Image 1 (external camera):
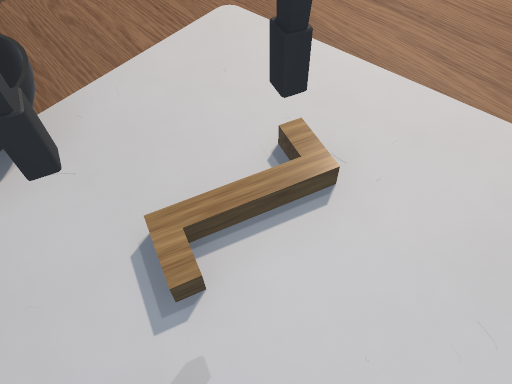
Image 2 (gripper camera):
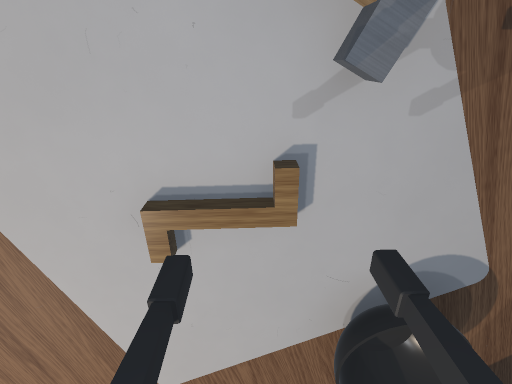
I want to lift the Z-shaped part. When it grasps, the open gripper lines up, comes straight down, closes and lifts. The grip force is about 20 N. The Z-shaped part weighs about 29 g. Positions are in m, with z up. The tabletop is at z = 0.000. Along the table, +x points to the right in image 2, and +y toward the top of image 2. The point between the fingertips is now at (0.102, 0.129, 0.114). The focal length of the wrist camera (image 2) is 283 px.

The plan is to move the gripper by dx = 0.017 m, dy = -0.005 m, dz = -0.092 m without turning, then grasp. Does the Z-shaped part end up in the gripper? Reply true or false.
false

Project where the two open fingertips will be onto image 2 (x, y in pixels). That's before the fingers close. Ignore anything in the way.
(243, 179) and (340, 177)

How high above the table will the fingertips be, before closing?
0.022 m
